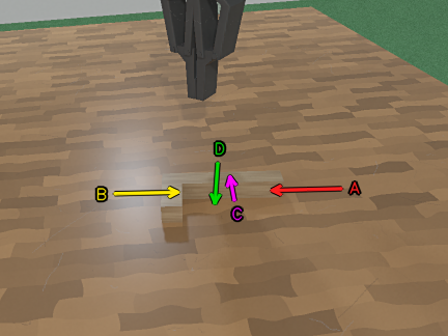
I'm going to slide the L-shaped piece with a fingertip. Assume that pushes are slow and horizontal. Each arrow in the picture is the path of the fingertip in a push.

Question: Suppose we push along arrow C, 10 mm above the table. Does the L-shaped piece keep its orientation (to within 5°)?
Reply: No.
